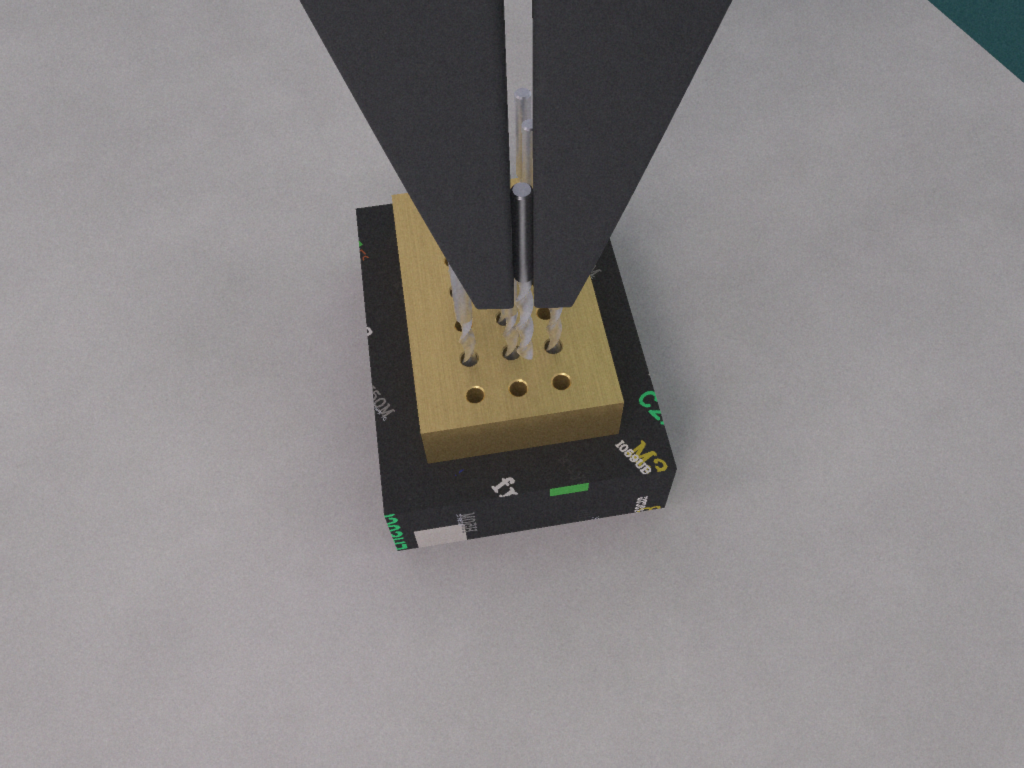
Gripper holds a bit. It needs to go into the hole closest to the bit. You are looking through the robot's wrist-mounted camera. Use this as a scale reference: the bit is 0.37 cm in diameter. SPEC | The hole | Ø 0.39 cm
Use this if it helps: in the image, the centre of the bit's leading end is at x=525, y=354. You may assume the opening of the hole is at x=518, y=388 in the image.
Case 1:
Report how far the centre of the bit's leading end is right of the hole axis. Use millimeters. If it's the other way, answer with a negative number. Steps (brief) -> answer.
Leading end at x=525, y=354, hole at x=518, y=388
Gap along the axis ≈ 9.9 mm
Pushed straight in, it lands at x=525, y=379
Its miss has a component of 7.4 px right
Scale that way ≈ 4.52 px/mm
Offset = 7.4 / 4.52 = 1.6 mm
So: 1.6
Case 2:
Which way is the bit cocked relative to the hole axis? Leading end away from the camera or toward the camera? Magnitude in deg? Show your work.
If it were straight, the bit would be seen about 33° from end-on
It's seen about 30° from end-on
Its upper end leans 33 - 30 = 3° toward the camera, so its leading end points away from the camera
So: Away, 3°
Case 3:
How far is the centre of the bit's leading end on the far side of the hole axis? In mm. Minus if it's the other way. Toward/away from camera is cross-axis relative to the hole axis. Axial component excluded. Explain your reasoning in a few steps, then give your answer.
Leading end at x=525, y=354, hole at x=518, y=388
Gap along the axis ≈ 9.9 mm
Pushed straight in, it lands at x=525, y=379
Its miss has a component of 8.6 px away from the camera
Scale that way ≈ 3.86 px/mm
Offset = 8.6 / 3.86 = 2.2 mm
So: 2.2
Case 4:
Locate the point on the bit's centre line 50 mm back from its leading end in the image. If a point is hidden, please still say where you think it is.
x=522, y=199
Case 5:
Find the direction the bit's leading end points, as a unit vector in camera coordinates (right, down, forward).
[0.02, 0.47, 0.88]
